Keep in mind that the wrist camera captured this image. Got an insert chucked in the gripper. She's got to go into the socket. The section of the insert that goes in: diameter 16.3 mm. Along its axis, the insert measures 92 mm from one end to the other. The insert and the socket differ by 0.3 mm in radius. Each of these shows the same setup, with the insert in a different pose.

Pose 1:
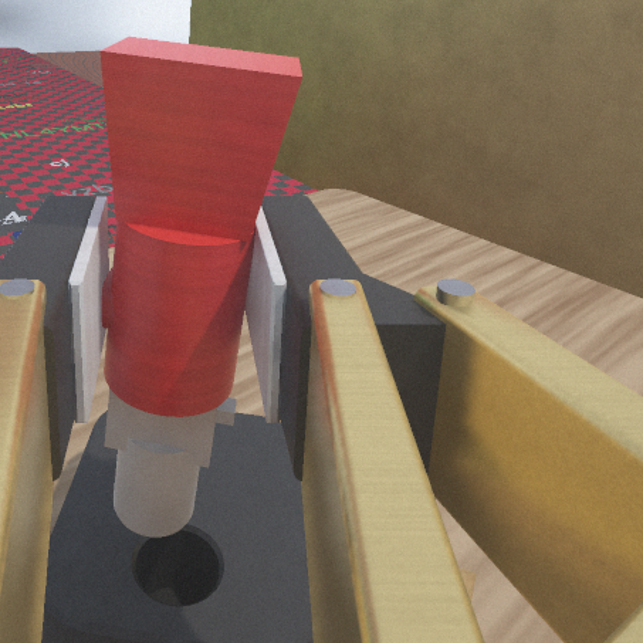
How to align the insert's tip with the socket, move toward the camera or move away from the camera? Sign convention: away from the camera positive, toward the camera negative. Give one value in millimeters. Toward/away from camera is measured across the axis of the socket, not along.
-3

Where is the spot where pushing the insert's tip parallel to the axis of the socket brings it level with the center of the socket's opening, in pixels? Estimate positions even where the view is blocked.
(151, 547)

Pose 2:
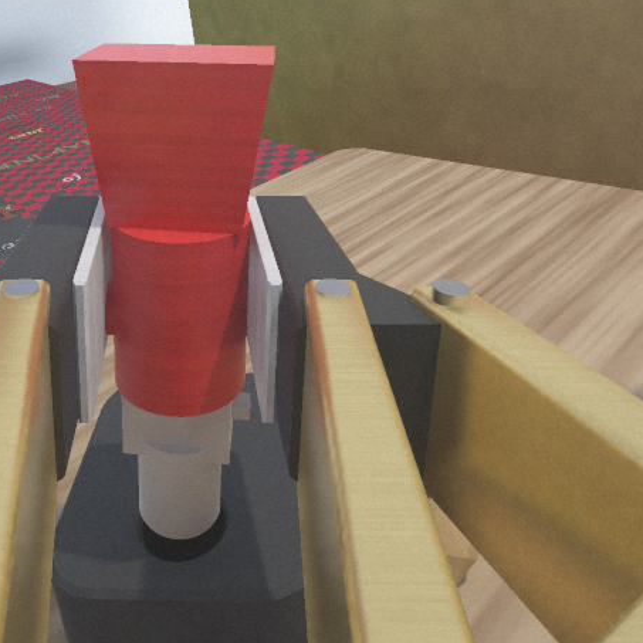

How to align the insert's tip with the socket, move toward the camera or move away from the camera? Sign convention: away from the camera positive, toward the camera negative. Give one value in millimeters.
0

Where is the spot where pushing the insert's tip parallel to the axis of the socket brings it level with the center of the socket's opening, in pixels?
(182, 520)

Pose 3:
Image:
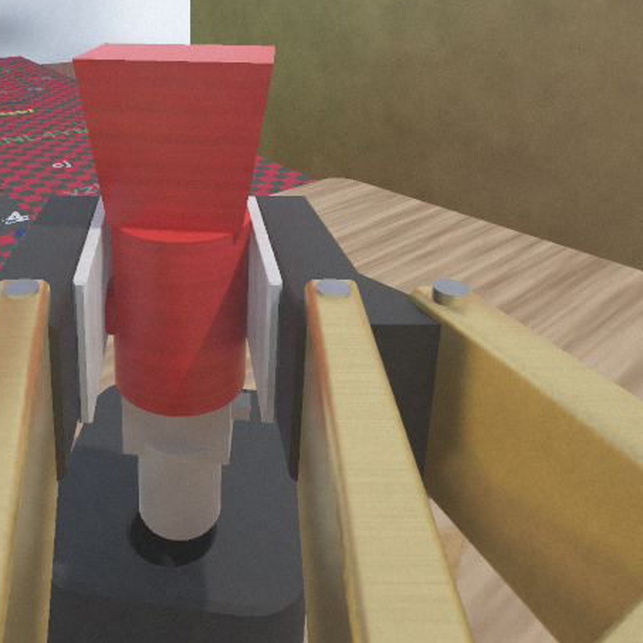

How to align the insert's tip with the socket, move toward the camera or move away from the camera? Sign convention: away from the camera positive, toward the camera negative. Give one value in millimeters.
2

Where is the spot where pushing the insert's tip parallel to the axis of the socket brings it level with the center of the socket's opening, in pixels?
(179, 535)

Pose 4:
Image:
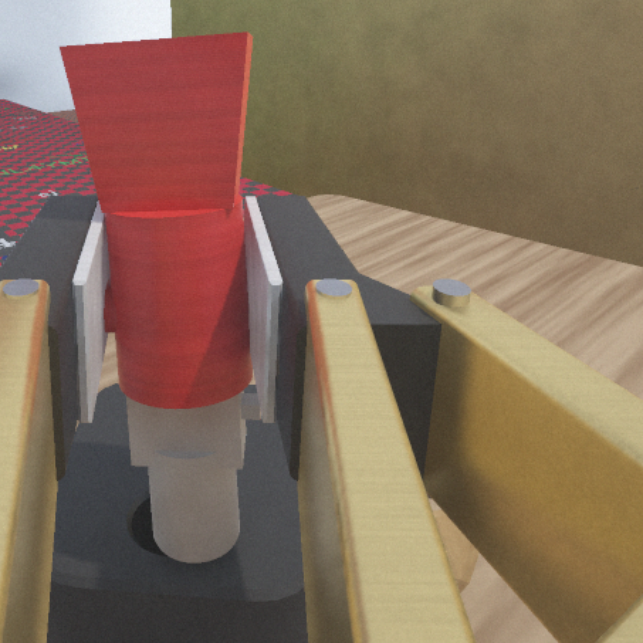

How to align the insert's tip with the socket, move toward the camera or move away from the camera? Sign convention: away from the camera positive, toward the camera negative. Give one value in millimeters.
5

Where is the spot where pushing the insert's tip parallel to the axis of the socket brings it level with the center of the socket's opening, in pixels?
(196, 536)

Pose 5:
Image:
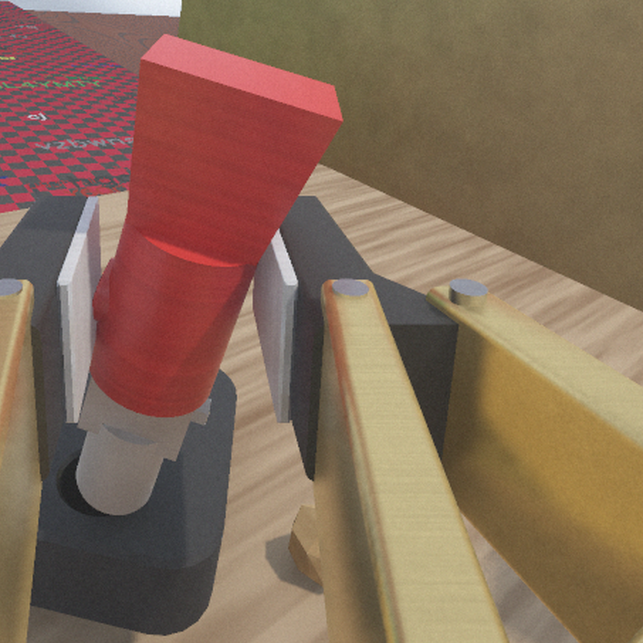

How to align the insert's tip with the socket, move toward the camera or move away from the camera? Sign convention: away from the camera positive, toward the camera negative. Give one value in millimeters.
4

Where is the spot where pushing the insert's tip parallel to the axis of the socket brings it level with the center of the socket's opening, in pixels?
(112, 495)

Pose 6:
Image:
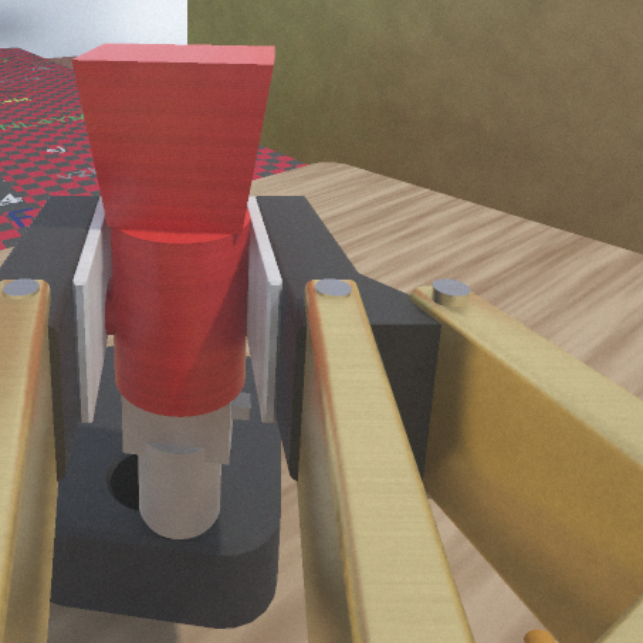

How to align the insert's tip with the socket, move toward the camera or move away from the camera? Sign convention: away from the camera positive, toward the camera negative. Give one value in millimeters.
9

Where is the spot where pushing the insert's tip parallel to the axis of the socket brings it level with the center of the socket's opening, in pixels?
(179, 508)

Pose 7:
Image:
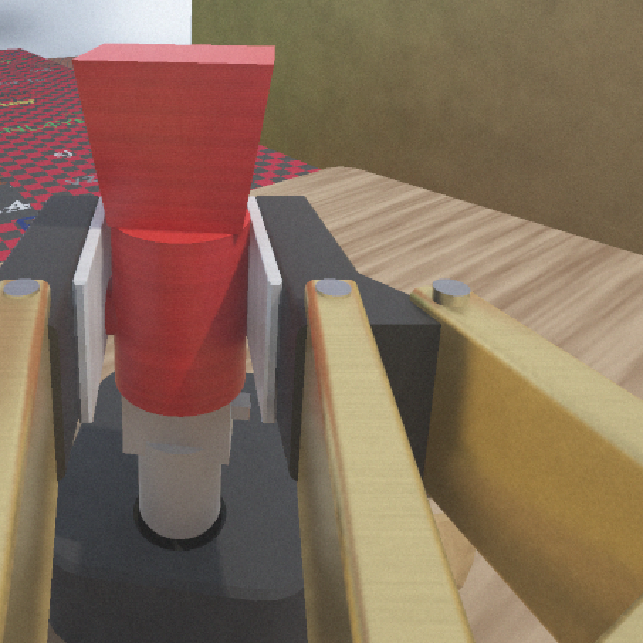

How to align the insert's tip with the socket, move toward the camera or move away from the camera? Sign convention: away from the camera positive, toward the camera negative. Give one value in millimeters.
0

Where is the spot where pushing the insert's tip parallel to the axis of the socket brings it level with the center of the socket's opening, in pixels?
(179, 510)

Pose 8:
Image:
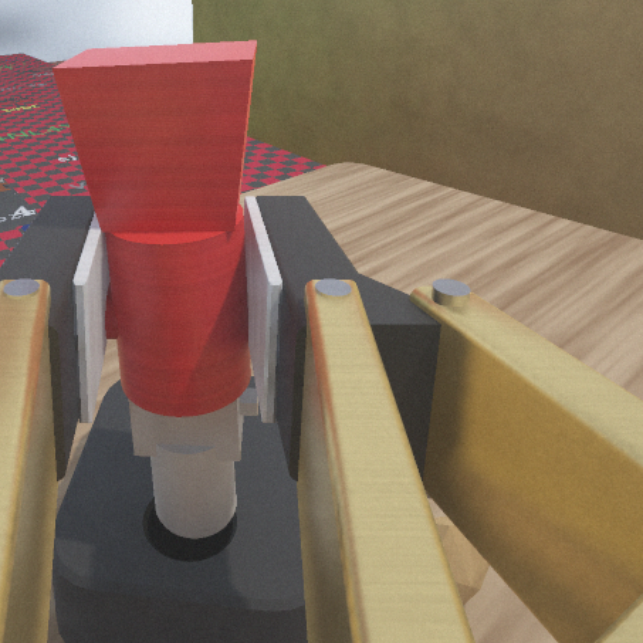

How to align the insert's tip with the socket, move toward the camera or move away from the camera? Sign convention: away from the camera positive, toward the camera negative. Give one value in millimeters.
-2

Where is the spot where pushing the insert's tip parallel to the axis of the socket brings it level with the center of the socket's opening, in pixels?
(196, 510)
